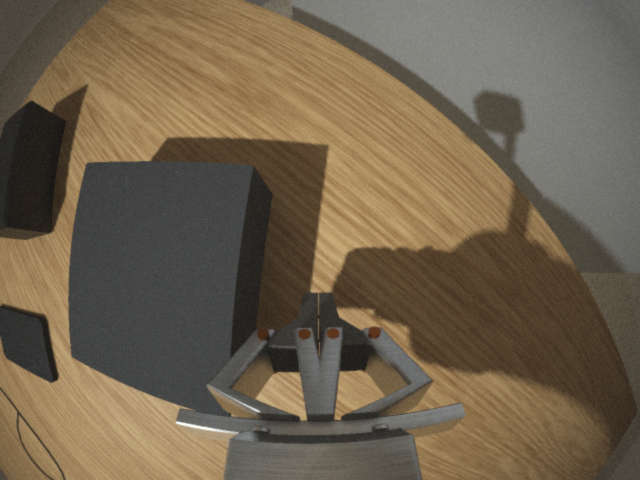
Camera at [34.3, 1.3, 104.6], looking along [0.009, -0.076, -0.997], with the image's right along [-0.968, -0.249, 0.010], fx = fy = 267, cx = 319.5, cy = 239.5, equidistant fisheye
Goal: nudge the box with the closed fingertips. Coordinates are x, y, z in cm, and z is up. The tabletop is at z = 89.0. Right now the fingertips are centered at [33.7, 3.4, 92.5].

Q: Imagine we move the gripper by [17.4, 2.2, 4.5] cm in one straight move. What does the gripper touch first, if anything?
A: The box

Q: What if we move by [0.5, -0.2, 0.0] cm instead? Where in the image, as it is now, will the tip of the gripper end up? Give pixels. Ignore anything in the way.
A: [309, 300]

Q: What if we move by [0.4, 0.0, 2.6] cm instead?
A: [308, 318]

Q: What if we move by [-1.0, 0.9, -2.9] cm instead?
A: [330, 318]

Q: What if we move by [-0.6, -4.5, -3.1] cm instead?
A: [348, 224]

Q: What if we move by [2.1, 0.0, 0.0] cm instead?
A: [273, 295]
